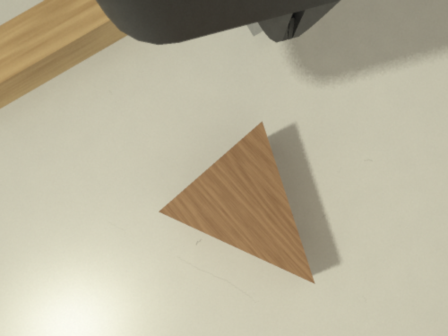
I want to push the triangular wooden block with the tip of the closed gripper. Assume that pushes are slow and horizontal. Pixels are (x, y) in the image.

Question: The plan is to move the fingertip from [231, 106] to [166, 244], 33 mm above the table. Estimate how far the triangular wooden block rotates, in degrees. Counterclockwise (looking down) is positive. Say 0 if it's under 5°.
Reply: 20
